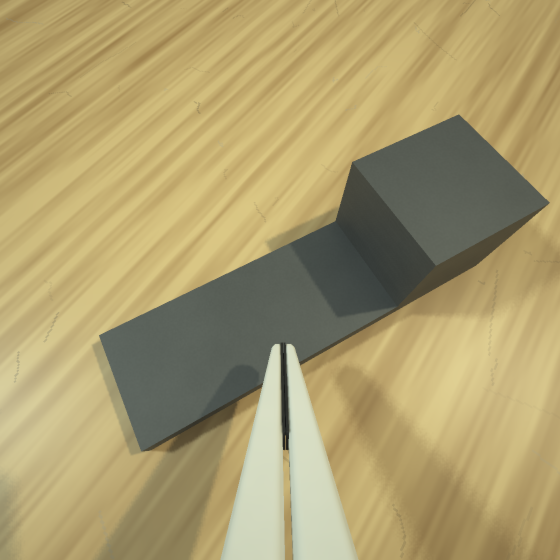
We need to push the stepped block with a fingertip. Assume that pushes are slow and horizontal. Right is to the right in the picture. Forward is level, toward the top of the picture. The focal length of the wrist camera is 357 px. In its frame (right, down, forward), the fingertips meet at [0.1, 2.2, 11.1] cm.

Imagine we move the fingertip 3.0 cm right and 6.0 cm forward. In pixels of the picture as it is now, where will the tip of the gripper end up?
[360, 193]

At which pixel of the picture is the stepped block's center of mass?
[367, 253]

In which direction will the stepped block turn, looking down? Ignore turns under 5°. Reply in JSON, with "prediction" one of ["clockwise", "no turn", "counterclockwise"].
{"prediction": "clockwise"}
